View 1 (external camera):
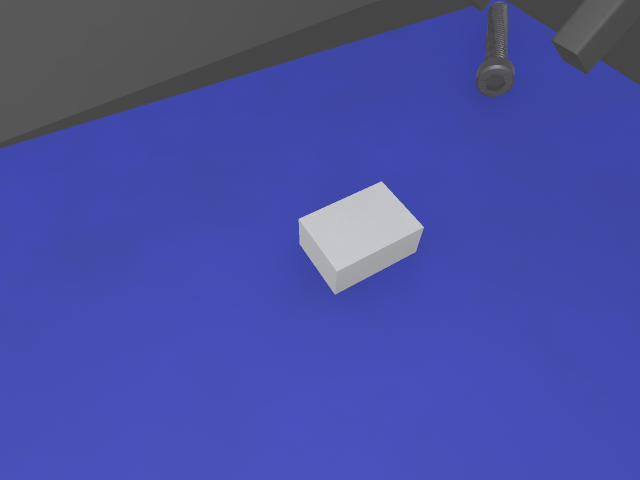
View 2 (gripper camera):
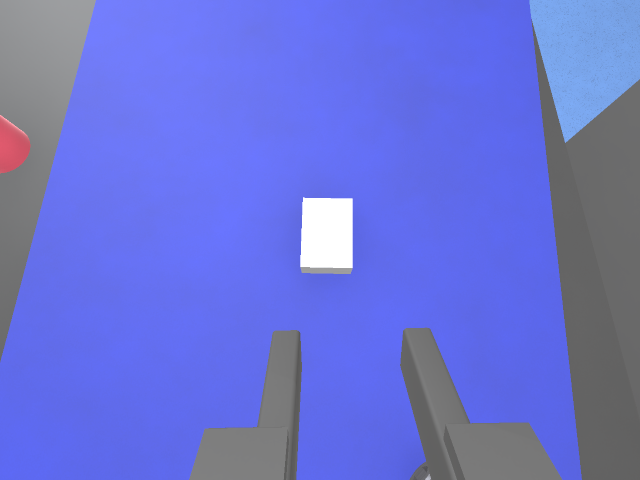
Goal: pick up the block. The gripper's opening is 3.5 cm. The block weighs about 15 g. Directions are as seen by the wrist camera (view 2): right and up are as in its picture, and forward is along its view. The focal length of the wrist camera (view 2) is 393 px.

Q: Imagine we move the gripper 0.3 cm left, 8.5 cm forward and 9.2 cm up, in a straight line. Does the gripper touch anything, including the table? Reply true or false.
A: false
